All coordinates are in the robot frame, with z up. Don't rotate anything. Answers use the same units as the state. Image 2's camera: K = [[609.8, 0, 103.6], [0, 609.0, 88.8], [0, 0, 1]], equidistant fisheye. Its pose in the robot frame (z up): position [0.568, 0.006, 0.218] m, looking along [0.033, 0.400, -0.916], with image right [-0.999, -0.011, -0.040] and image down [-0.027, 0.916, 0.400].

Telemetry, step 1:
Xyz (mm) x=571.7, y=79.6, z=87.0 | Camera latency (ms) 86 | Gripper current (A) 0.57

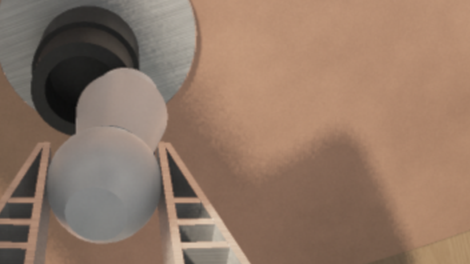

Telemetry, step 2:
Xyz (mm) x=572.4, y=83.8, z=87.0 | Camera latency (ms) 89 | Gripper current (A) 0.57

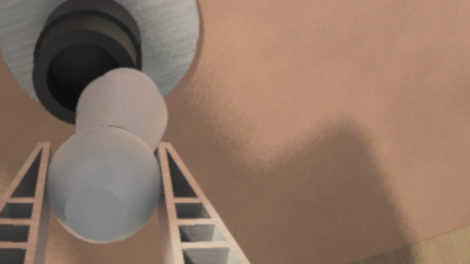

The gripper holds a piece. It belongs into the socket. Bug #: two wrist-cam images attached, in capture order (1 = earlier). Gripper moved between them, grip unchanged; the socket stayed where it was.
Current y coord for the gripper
83.8 mm
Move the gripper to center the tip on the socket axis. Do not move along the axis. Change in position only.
x=13.5, y=-5.1, z=0.0
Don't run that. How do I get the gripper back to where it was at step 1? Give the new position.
x=571.7, y=79.6, z=87.0
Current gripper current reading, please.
0.57 A
